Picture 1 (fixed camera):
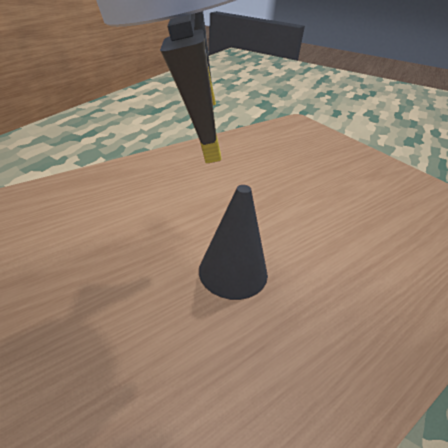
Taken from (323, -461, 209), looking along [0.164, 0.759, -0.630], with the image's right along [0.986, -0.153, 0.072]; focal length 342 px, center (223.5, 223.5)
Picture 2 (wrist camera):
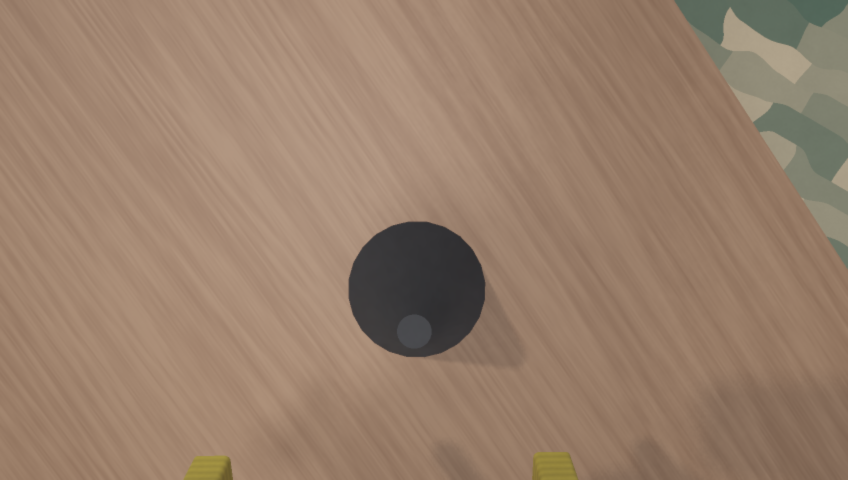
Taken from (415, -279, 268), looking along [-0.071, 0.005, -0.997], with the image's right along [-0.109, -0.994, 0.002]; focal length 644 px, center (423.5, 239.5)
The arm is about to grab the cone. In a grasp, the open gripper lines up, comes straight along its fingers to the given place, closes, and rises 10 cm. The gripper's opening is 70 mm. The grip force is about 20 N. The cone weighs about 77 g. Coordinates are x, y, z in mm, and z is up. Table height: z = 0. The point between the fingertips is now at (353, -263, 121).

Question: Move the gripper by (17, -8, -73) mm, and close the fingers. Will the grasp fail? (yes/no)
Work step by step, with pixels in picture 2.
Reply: Open fingertips: (310, 329) and (513, 326)
Their height above the table: 48 mm
Way in: clear.
The fingers overlap it by 21 mm from their tips.
Width at the pads: 27 mm
Once gripped, the pads press on it about 20° from head-on.
Weight: about 77 g
Center of mass: (416, 299)
The pads can hold that.
Answer: no

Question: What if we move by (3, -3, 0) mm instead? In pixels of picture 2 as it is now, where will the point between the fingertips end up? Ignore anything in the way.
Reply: (392, 452)

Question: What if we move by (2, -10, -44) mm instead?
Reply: (425, 395)
